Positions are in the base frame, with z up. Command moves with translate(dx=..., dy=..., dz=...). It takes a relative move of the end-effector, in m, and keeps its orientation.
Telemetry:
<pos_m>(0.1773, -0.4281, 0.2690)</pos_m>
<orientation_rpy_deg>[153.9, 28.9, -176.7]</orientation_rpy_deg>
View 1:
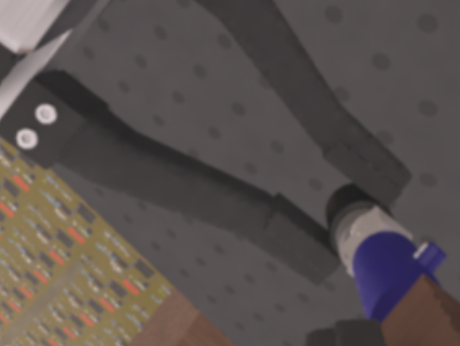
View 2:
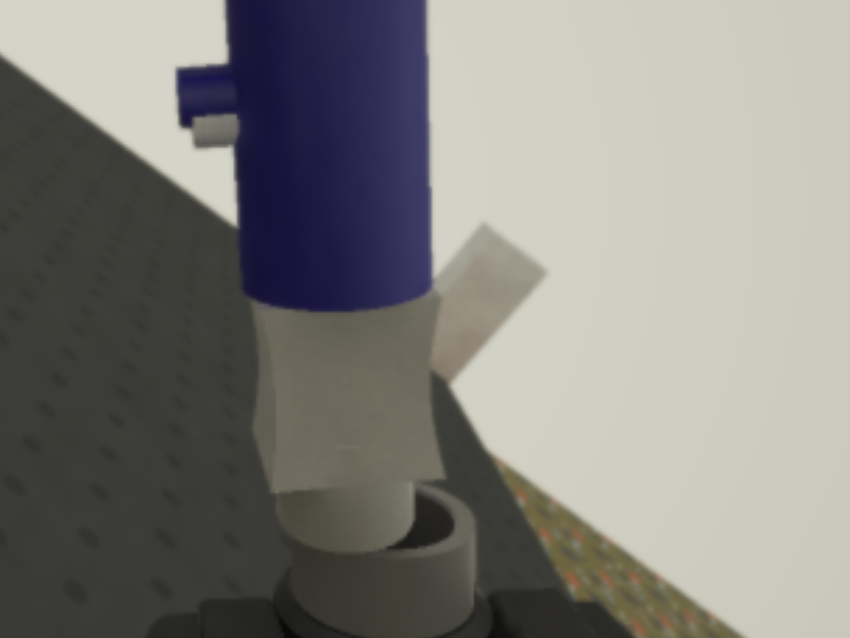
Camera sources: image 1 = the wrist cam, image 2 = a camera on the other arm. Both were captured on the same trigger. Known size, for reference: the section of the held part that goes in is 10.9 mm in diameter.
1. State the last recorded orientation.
[153.9, 28.9, -176.7]
